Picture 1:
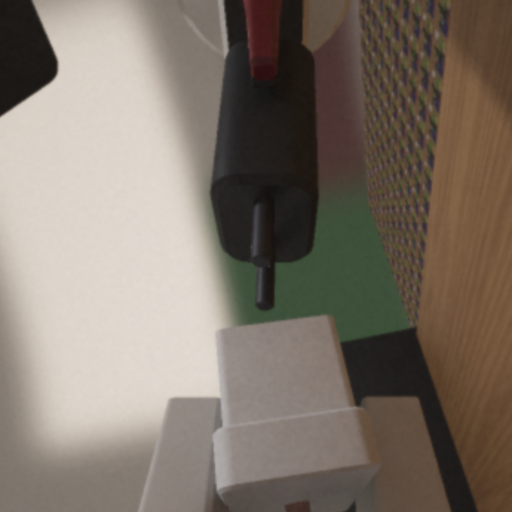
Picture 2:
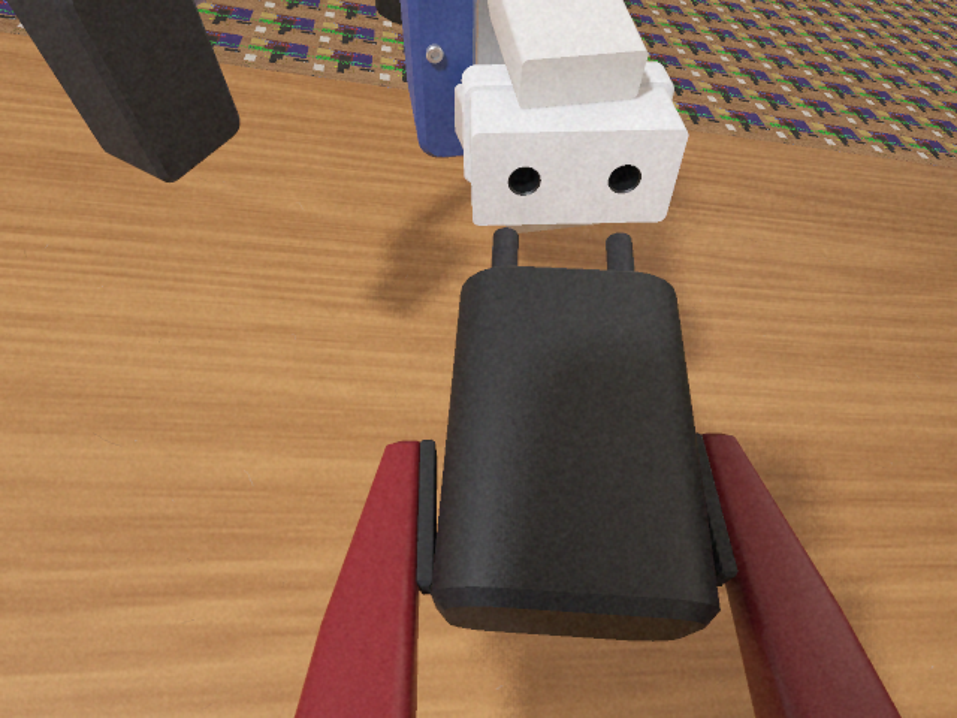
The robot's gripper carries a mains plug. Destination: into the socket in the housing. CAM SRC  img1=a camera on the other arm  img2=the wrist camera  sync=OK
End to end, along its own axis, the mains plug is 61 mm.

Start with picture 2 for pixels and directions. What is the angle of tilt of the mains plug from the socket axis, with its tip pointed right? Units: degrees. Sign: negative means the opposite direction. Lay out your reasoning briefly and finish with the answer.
Tip at [562, 236]
50 mm back along its center line: [566, 533]
If it were straight, that would be at [614, 508]
The difference has a component of 55.9 px left
At about 8.37 px/mm, that's 55.9 / 8.37 = 6.7 mm
Its tail end leans asin(6.7 / 50) = 8° that way, so its tip points right
Answer: 8
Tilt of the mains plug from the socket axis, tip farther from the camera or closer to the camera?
Closer
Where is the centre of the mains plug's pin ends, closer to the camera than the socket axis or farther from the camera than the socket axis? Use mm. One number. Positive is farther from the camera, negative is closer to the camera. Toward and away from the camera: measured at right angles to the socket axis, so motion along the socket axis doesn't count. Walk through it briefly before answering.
Picture 2: tip at [562, 236], socket at [574, 180]
Picture 1: tip at [263, 287], socket at [276, 370]
Let g be the gap along the axis, d the offset away from picture 2's camera, and s the offset to the right in picture 2
s ≈ -4.2 mm
In picture 2 it looks 8.3 mm out along the axis: 0.56 g + 0.83 d + 0.03 s = 8.3
In picture 1 it looks 17.5 mm out along the axis: 0.92 g - 0.13 d - 0.38 s = 17.5
Solving: g = 17.1 mm, d = -1.4 mm
Answer: -1.4
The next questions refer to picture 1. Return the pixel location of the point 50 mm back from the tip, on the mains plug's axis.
[269, 120]
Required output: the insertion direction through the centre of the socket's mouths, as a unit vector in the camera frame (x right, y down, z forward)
[0.15, 0.83, -0.54]
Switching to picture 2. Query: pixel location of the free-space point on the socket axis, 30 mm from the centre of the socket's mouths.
[600, 288]
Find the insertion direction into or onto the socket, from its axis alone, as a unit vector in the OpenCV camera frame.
[-0.03, -0.76, 0.65]
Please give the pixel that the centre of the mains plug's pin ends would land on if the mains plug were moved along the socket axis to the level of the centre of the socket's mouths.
[551, 180]
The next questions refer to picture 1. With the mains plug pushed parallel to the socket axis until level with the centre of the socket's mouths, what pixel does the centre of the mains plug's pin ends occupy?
[274, 361]
